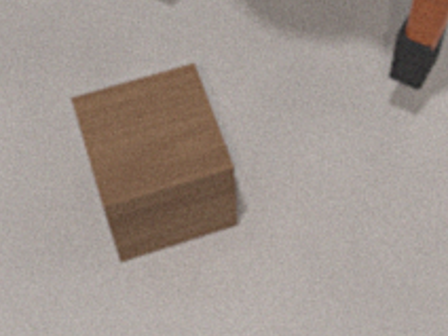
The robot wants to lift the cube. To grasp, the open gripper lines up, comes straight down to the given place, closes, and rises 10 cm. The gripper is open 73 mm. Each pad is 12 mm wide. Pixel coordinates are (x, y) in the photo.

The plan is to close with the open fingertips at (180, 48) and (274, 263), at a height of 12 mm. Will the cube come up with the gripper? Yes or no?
Yes
